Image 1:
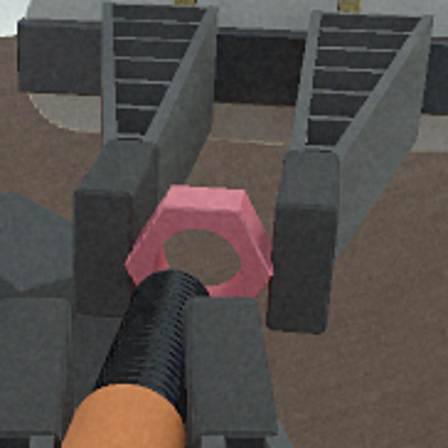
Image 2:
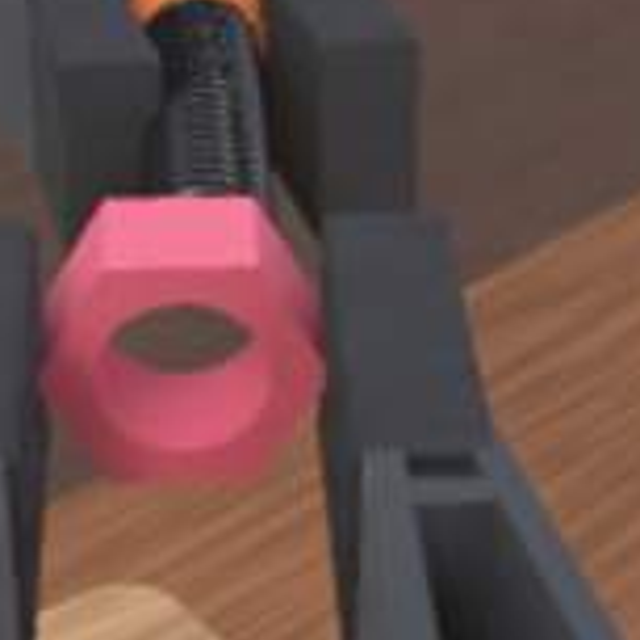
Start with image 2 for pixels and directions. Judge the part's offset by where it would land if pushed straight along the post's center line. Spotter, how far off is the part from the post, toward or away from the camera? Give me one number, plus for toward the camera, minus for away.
+1.3 mm
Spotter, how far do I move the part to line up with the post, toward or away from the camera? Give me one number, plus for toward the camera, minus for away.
-1.3 mm
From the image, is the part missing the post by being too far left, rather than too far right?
Yes
